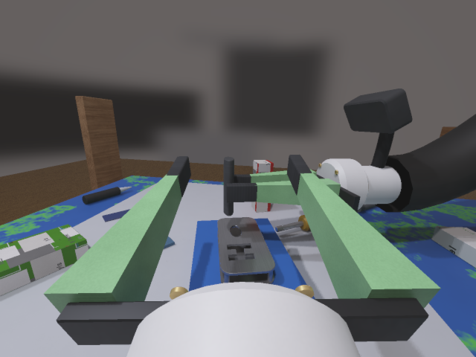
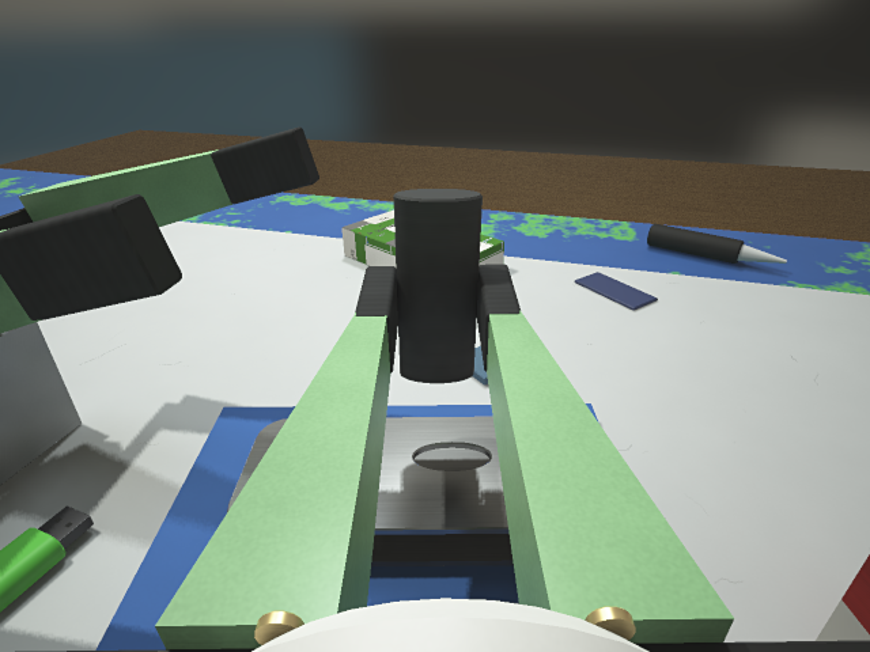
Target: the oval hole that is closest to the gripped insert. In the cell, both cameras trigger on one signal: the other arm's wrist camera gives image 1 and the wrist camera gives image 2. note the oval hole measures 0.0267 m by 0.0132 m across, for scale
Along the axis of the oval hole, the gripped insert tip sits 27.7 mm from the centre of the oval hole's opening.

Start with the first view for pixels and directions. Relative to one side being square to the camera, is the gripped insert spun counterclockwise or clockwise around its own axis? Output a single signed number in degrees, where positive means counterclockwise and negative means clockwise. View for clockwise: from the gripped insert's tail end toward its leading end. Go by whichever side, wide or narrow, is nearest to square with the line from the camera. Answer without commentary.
5.3
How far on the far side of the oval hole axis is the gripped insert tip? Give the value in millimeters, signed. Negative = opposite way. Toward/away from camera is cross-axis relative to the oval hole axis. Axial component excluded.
-6.0
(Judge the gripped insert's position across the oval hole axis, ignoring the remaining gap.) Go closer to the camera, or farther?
Farther.
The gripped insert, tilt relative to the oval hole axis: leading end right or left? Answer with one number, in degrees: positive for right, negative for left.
0.1
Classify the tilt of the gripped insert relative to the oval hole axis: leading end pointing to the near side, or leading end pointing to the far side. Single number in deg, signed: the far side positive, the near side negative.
-0.6
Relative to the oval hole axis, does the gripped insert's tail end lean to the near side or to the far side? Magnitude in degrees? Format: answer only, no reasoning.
Far side, 0.6°
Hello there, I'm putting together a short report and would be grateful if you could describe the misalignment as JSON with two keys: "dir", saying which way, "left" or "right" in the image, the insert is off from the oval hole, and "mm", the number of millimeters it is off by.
{"dir": "left", "mm": 8.9}
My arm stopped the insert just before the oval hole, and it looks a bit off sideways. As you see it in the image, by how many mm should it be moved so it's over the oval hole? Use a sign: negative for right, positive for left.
-8.9 mm
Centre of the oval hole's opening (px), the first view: (235, 230)
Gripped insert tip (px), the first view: (228, 211)
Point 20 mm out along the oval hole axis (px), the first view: (235, 215)
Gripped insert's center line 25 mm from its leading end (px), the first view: (228, 190)
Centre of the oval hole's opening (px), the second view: (451, 456)
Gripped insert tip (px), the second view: (436, 374)
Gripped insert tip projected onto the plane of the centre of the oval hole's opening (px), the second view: (437, 437)
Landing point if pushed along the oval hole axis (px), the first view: (228, 233)
